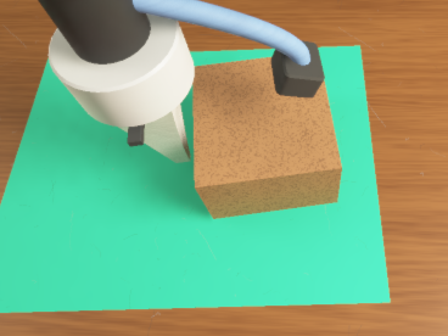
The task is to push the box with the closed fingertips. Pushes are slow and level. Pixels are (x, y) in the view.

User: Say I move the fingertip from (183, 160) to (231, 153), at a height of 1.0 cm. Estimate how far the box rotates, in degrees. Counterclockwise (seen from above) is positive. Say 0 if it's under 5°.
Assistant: 0
